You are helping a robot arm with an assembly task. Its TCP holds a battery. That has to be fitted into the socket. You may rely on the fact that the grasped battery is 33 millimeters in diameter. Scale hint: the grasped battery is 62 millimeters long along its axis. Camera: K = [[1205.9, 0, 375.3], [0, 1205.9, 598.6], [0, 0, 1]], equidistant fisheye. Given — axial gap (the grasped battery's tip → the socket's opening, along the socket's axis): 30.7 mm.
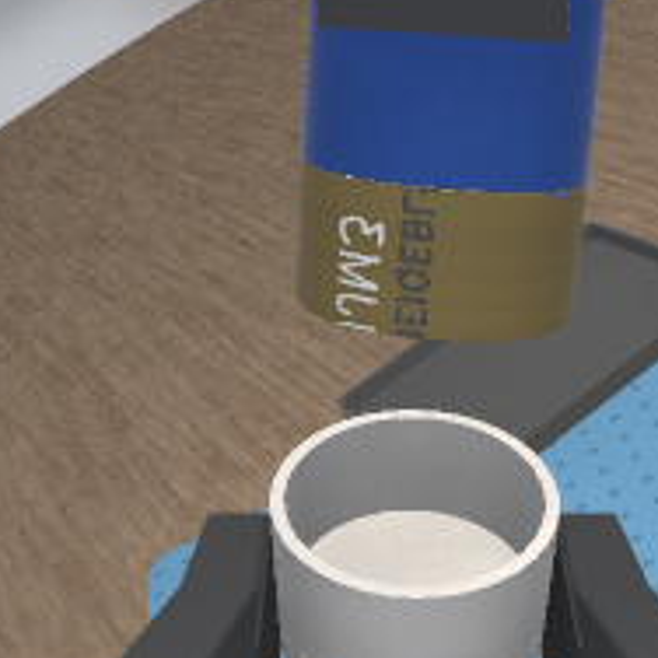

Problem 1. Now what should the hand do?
Swing the battery's rear end 3° left and 16° to the near side, pivoting on its tip. Shift the battery 1.7 mm left. Then guide it straight in.
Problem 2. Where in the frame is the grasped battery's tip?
(433, 304)
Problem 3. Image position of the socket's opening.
(414, 495)
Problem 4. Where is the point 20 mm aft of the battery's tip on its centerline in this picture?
(447, 139)
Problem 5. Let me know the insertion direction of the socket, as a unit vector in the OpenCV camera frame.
[0.00, 0.71, 0.71]
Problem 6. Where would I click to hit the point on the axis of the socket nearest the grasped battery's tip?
(420, 300)
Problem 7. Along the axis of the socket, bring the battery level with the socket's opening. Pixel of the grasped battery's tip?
(427, 499)
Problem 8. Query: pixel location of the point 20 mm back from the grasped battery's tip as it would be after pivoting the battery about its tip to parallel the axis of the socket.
(438, 151)
